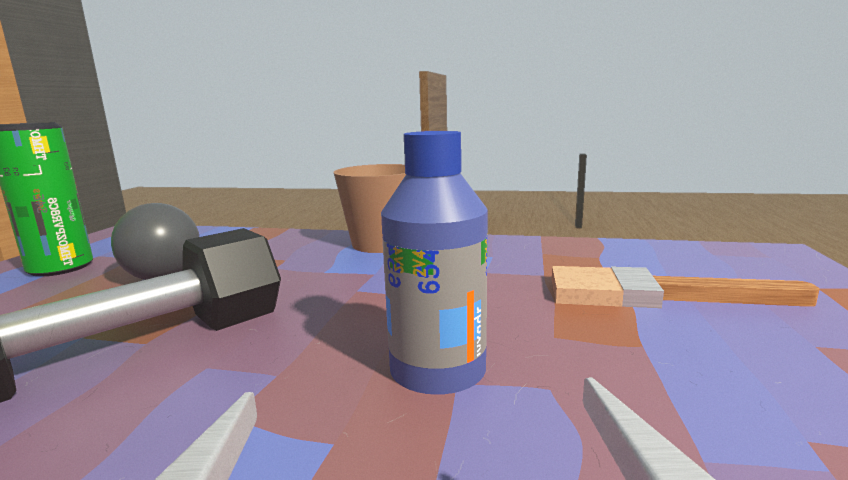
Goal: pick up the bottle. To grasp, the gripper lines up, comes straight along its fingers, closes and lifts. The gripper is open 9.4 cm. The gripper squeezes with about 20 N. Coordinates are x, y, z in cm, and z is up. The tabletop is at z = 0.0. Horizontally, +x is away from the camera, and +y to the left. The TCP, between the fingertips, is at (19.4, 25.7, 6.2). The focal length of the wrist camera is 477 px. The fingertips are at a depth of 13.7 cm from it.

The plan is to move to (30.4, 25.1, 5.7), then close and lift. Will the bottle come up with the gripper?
Yes.
